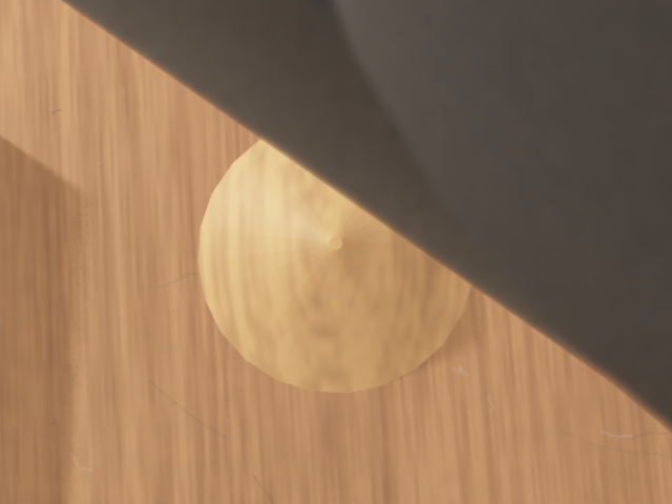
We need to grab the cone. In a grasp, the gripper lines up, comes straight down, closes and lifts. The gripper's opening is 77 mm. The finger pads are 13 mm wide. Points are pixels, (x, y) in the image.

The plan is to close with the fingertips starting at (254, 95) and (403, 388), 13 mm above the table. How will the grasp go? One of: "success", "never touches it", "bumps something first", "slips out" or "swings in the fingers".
slips out
